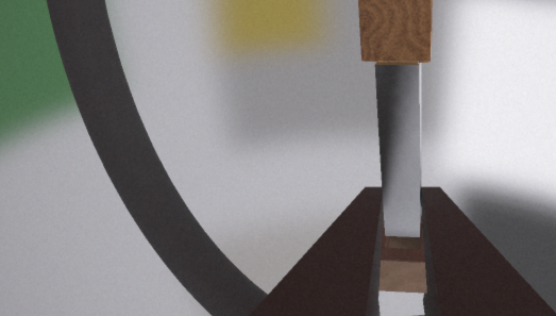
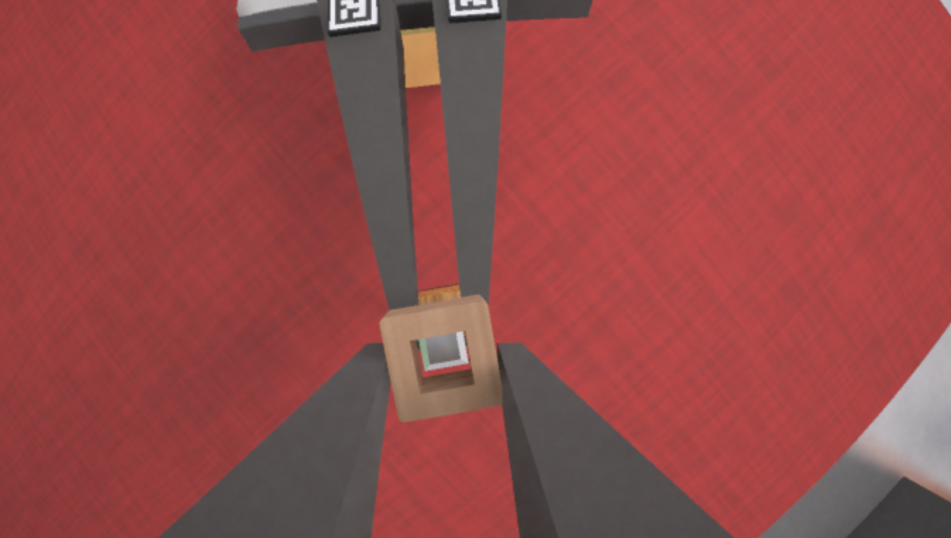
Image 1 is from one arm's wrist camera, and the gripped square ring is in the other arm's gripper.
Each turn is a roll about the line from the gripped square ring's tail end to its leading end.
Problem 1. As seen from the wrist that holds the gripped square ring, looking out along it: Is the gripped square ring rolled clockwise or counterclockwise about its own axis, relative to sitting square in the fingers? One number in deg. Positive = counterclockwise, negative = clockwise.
+10
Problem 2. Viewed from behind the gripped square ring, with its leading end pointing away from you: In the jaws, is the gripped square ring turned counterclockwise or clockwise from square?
Counterclockwise
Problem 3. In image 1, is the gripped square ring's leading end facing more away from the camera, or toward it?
Toward
